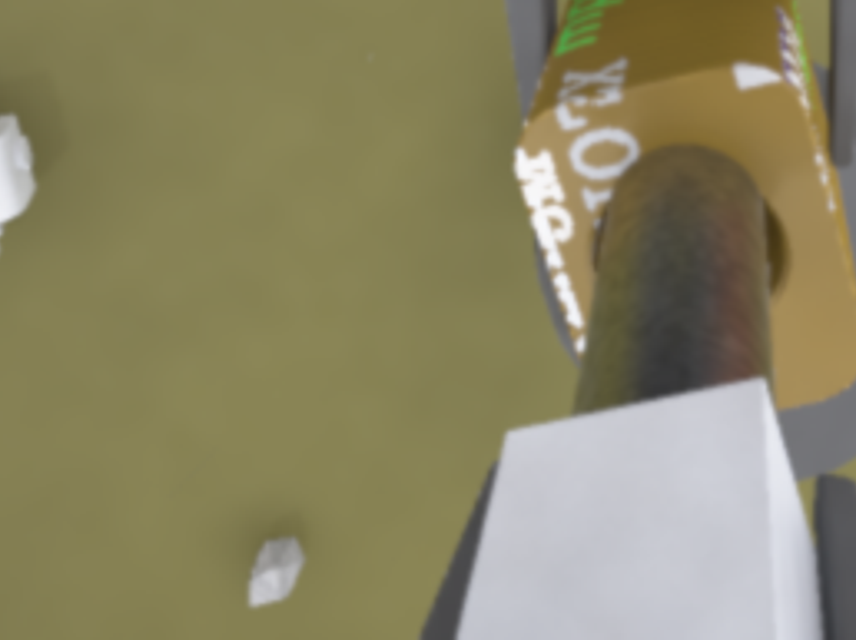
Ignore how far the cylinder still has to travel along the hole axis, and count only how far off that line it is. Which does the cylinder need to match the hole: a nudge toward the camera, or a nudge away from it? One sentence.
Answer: It needs a nudge away from the camera.
